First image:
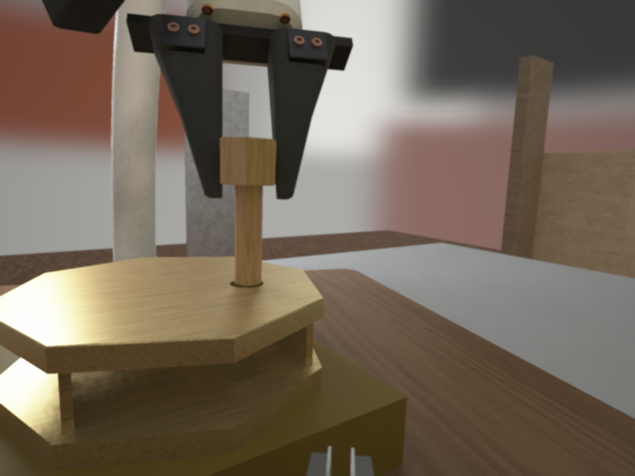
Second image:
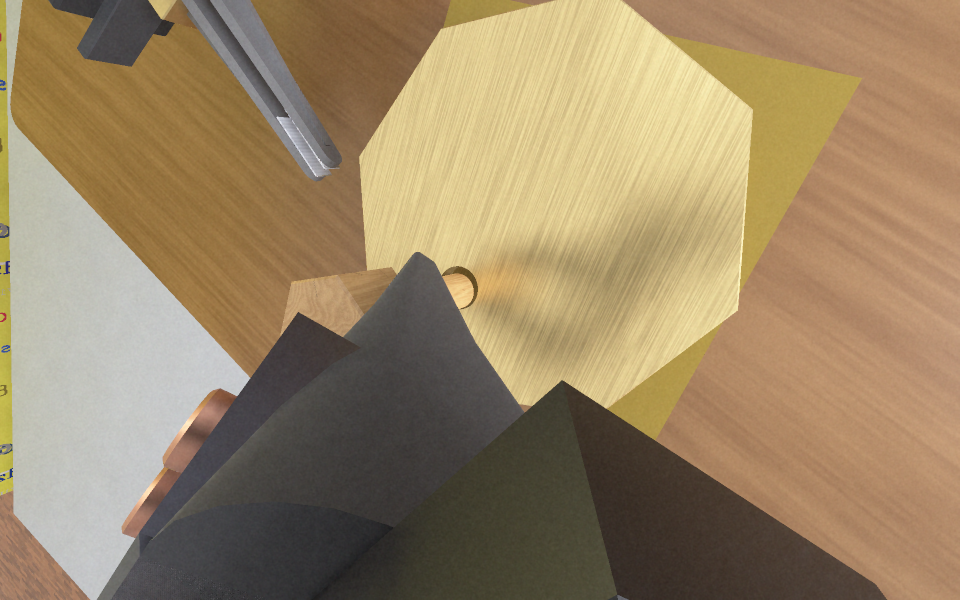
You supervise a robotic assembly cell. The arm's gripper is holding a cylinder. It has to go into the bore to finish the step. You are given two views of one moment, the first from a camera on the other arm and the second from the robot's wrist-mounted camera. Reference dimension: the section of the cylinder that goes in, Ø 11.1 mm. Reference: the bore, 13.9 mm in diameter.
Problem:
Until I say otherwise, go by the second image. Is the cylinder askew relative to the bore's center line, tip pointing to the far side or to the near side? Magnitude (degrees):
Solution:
0 degrees
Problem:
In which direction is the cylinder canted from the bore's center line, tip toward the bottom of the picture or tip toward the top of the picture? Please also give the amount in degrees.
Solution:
0 degrees
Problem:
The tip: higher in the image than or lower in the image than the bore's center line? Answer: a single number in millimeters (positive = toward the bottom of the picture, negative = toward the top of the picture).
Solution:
0.9
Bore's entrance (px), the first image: (246, 283)
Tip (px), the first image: (248, 281)
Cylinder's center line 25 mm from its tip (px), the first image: (248, 222)
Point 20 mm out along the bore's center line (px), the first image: (247, 235)
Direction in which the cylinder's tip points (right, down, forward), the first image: [-0.03, 0.99, 0.15]
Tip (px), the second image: (457, 290)
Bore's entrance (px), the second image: (458, 287)
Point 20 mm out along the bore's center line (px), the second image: (425, 297)
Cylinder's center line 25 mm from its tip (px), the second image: (415, 303)
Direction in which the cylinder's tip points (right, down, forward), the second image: [0.41, -0.16, 0.90]
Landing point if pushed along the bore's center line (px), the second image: (458, 290)
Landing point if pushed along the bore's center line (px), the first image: (248, 282)
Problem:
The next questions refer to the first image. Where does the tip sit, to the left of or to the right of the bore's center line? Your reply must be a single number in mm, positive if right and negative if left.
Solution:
0.5
